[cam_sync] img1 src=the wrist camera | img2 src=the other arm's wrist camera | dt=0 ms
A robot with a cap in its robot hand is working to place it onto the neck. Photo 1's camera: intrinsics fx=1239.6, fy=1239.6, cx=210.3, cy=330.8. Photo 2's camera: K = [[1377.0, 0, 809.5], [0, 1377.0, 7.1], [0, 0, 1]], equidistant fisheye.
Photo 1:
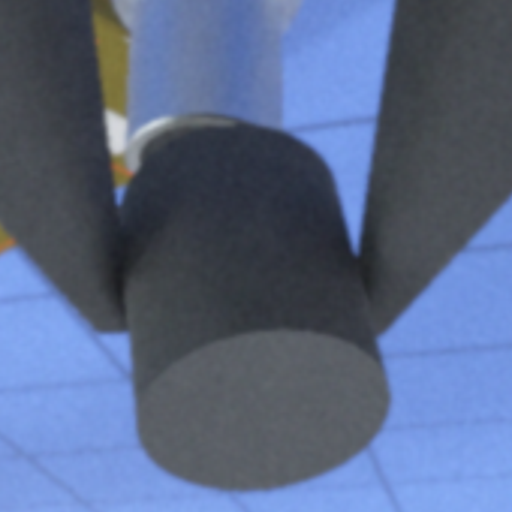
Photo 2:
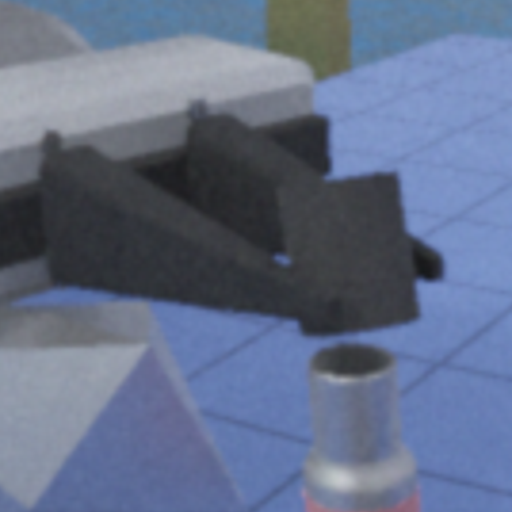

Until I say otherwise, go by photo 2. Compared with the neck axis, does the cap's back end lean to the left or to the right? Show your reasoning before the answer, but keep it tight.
Leading end at [361, 327]
20 mm back along its center line: [341, 201]
If it were straight, that would be at [355, 206]
The difference has a component of 14.1 px to the left
At about 6.35 px/mm, that's 14.1 / 6.35 = 2.2 mm
Its back end leans asin(2.2 / 20) = 6° that way, so its leading end points to the right
Answer: Left
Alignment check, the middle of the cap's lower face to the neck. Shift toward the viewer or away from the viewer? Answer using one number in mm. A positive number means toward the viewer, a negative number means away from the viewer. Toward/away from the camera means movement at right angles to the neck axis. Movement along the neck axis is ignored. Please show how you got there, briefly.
Photo 2: leading end at [361, 327], neck at [351, 360]
Photo 1: leading end at [228, 209], neck at [203, 161]
Let g be the gap along the axis, d the offset away from photo 2's camera, and s the offset to the right in photo 2
s ≈ 1.8 mm
In photo 2 it looks 5.1 mm out along the axis: 0.91 g + 0.41 d = 5.1
In photo 1 it looks 4.3 mm out along the axis: 0.85 g - 0.4 d + 0.34 s = 4.3
Solving: g = 5.0 mm, d = 1.4 mm
Answer: 1.4
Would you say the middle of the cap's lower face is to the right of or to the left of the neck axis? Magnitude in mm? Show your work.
Leading end at [361, 327], neck at [351, 360]
Gap along the axis ≈ 5.0 mm
Pushed straight on, it lands at [362, 356]
Its miss has a component of 11.3 px to the right
Scale that way ≈ 6.24 px/mm
Offset = 11.3 / 6.24 = 1.8 mm
Answer: 1.8 mm right
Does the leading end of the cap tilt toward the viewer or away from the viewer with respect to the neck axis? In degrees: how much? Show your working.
If it were straight, the cap would be seen about 67° from end-on
It's seen about 85° from end-on
Its back end leans 85 - 67 = 18° away from the viewer, so its leading end points toward the viewer
Answer: 18 degrees toward
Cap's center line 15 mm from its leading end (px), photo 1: [249, 333]
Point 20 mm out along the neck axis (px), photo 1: [199, 363]
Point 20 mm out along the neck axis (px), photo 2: [345, 241]
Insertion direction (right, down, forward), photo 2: [-0.05, 0.98, 0.17]
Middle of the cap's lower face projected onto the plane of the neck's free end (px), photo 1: [229, 161]
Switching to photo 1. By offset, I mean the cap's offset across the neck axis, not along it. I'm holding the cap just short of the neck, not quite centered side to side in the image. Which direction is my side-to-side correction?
Leftward.
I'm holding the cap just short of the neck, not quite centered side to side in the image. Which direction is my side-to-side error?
Rightward.
